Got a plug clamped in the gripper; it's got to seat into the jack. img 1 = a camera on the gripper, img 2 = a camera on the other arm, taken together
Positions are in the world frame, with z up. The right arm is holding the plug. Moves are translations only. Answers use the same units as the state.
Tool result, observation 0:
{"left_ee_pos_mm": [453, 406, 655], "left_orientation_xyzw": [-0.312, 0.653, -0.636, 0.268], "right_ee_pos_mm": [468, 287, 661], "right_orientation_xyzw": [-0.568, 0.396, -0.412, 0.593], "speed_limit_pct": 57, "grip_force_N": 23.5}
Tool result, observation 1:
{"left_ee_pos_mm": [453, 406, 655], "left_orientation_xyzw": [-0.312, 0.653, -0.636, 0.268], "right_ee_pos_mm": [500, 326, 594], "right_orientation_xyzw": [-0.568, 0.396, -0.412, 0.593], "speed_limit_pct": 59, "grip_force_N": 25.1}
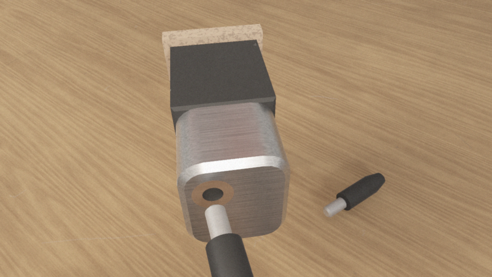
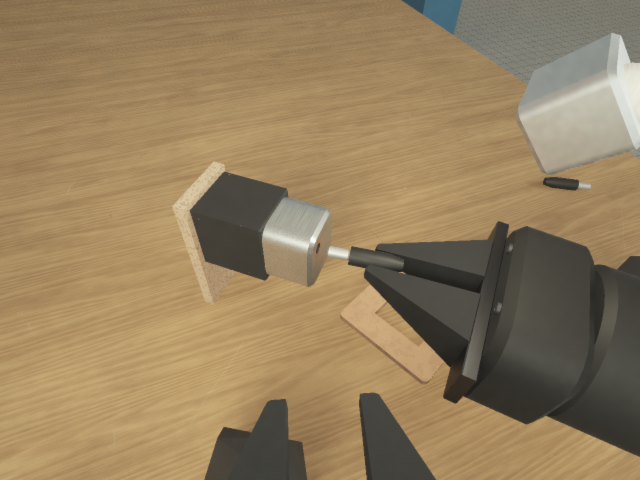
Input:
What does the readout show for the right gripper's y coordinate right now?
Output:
326
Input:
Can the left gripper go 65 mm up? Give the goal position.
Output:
[453, 406, 720]
